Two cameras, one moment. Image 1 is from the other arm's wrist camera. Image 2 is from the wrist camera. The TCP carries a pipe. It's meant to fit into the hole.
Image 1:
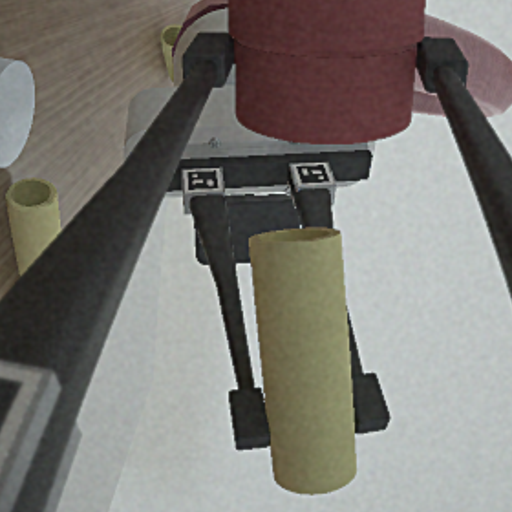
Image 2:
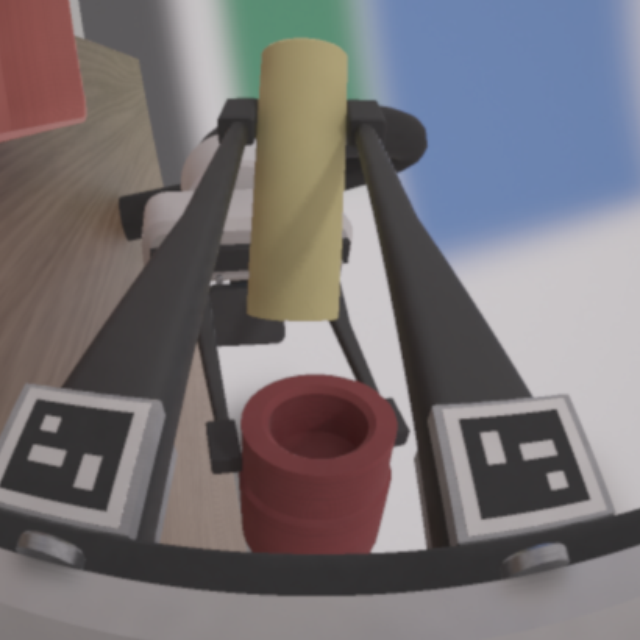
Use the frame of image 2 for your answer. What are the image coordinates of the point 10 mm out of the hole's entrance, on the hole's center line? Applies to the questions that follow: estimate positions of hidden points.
(321, 393)

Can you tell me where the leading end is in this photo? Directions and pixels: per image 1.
(294, 235)

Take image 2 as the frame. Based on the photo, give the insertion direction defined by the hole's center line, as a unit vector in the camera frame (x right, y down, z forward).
[-0.02, 0.96, 0.29]

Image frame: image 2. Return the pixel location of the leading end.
(292, 314)

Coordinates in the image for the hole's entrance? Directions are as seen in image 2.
(319, 419)

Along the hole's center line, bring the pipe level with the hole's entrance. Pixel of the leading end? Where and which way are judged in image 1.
(296, 123)

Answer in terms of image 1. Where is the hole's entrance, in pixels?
(323, 113)

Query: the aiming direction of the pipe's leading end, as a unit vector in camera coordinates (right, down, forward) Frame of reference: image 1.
[-0.08, -1.00, 0.02]

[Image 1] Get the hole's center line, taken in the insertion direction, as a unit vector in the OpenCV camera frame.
[0.02, -0.94, -0.34]

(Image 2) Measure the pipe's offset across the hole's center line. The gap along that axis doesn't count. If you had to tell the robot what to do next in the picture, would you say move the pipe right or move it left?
I'd say move it right.

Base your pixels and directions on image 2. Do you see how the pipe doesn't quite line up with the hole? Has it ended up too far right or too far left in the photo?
It's ended up too far left.

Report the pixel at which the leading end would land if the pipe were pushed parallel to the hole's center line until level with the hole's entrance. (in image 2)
(289, 402)

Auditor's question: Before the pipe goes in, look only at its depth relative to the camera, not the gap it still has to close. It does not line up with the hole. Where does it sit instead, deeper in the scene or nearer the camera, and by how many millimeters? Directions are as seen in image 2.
Deeper in the scene, 7 mm

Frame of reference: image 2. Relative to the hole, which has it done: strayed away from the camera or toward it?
away

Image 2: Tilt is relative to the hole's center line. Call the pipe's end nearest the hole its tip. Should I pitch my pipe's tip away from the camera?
Yes.

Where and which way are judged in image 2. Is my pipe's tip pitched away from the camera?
No.

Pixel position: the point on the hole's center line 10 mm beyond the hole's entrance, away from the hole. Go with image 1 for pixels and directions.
(322, 148)

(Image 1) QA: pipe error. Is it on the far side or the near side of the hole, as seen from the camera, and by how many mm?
Near side, 9 mm

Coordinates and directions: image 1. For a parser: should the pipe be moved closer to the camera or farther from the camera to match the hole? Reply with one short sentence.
It should be moved farther from the camera.
